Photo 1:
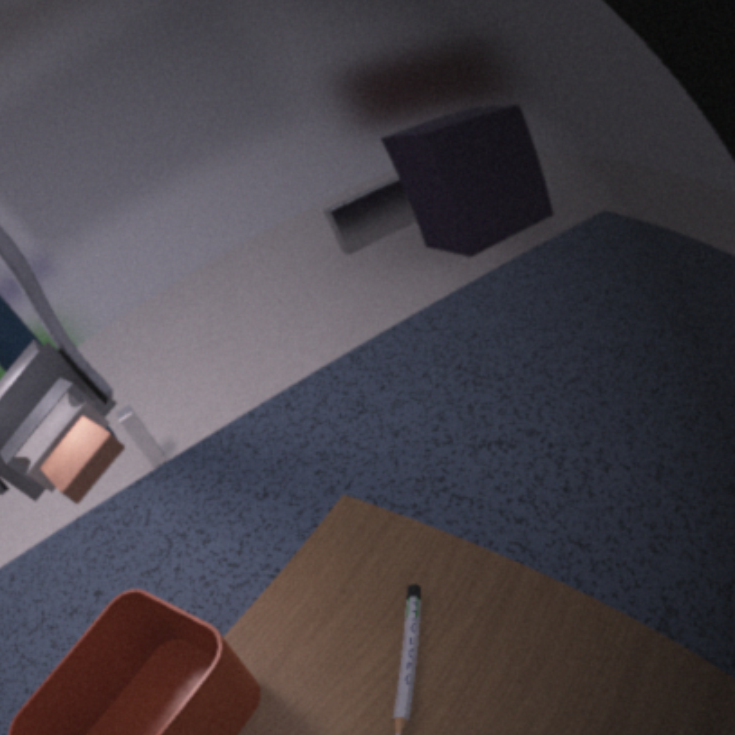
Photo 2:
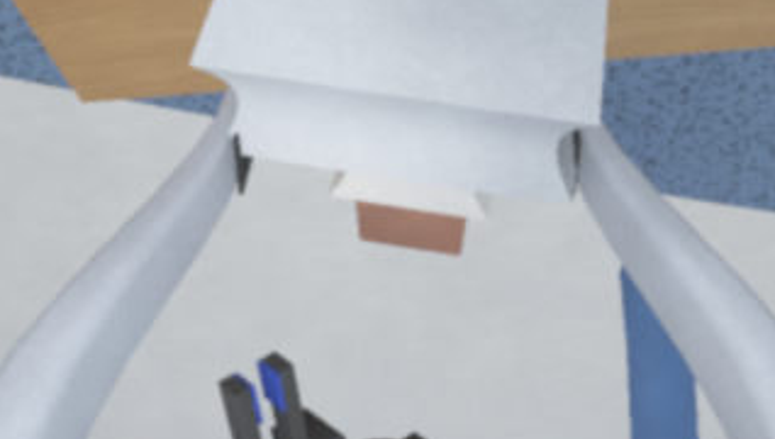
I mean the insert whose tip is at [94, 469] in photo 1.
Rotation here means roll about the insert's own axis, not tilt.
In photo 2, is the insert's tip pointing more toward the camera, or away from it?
away
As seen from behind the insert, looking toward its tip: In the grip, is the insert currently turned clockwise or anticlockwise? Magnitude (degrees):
clockwise, 10 degrees
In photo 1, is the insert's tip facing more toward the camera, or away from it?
toward
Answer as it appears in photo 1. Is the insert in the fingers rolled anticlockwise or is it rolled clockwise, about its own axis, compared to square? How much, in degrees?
anticlockwise, 10 degrees
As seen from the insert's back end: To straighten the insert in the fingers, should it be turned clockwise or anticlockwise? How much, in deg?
anticlockwise, 10 degrees
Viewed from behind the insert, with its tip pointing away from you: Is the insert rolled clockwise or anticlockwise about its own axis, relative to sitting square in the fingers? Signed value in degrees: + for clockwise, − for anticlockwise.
10
